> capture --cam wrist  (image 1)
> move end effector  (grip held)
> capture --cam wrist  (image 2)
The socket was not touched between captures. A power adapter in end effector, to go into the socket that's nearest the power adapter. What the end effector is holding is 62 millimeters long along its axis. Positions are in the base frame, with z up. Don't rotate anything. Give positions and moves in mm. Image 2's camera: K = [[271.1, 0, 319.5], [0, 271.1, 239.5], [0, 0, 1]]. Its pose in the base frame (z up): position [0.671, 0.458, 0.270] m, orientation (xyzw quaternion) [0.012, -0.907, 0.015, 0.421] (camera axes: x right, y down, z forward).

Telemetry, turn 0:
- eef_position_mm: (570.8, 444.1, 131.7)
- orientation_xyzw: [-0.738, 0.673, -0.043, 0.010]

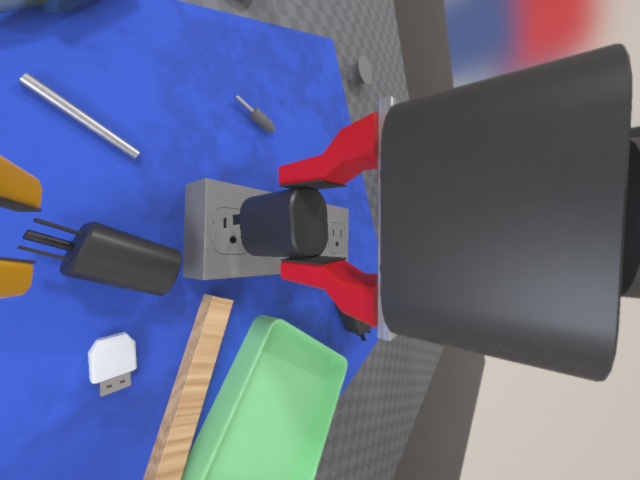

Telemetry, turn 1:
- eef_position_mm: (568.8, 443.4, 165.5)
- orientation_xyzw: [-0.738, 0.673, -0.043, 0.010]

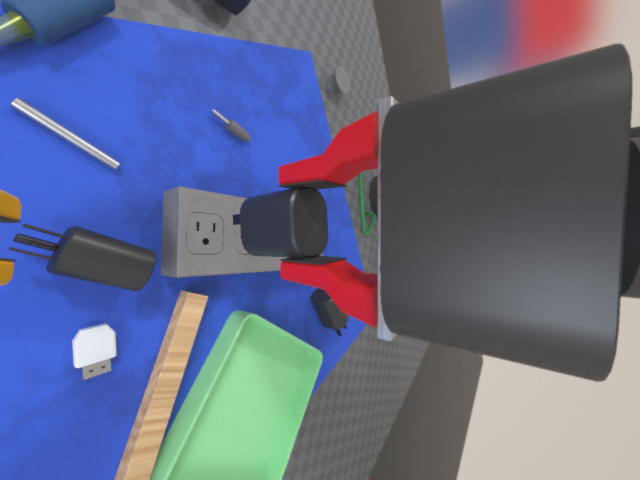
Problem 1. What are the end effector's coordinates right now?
(568.8, 443.4, 165.5)

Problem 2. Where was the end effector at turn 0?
(570.8, 444.1, 131.7)

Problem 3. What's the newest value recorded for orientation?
[-0.738, 0.673, -0.043, 0.010]

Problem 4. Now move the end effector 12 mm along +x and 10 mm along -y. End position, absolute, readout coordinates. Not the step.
(580.8, 433.4, 165.5)
